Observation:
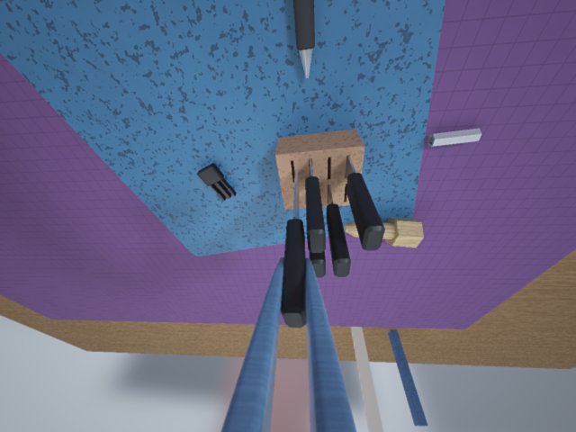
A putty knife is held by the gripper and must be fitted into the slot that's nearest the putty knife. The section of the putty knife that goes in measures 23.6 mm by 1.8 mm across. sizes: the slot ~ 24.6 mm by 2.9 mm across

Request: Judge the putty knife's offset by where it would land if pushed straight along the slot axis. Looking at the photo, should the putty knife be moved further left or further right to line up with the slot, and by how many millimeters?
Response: Further left, 4.3 mm
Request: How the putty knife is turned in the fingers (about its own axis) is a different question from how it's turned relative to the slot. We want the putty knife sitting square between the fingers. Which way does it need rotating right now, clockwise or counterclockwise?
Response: It needs rotating clockwise, by 7.4°.
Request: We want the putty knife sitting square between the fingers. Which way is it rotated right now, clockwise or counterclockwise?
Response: Right now it's rotated counterclockwise, by 7.4°.
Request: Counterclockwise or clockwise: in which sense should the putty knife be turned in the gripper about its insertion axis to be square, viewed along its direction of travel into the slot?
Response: Clockwise
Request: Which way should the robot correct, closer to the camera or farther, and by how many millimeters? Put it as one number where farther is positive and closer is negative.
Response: -5.2 mm
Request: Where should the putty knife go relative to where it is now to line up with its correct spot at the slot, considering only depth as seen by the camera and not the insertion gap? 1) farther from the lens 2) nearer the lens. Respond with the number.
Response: 2
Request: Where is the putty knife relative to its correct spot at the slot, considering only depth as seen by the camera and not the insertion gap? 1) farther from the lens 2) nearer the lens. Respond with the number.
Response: 1
